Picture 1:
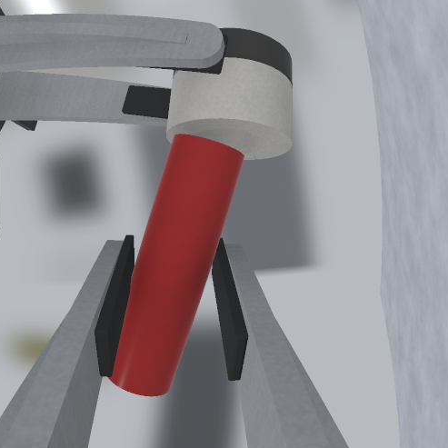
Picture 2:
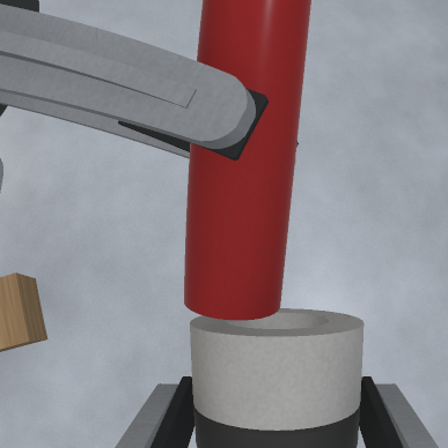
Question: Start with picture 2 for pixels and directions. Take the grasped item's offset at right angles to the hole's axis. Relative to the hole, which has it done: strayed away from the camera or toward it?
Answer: toward
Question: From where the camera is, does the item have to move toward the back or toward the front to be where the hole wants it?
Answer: back
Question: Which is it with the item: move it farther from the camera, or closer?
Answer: Move it farther from the camera, 3.4 mm.
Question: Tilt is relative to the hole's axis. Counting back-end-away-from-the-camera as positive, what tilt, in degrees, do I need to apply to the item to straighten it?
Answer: 13.0 degrees
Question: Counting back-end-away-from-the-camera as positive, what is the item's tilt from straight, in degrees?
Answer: -13.0 degrees
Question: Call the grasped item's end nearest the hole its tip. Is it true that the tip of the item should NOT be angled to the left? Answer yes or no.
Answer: yes
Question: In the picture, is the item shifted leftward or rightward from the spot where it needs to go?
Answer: It's shifted leftward.
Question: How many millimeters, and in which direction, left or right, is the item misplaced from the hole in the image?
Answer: 8.3 mm, left
